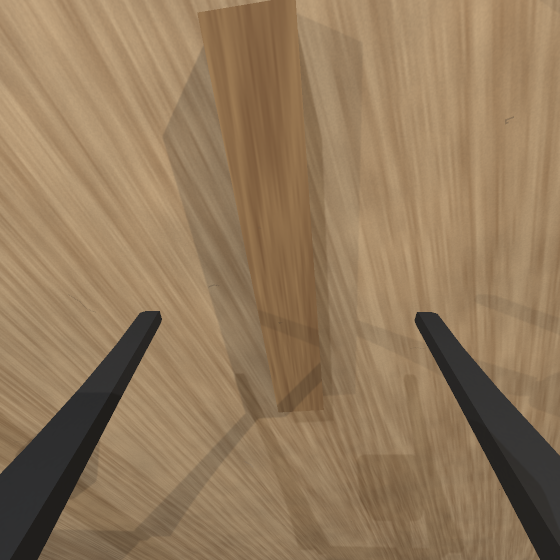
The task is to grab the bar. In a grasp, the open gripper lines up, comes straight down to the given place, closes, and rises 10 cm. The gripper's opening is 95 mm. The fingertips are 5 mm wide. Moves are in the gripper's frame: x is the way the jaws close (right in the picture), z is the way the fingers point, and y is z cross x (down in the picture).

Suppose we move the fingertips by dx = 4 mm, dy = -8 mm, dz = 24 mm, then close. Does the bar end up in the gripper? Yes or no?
Yes

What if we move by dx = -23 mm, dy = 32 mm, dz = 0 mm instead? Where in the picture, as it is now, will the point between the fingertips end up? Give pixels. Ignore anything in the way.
[233, 372]

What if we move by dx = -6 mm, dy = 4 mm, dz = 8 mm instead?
[271, 309]
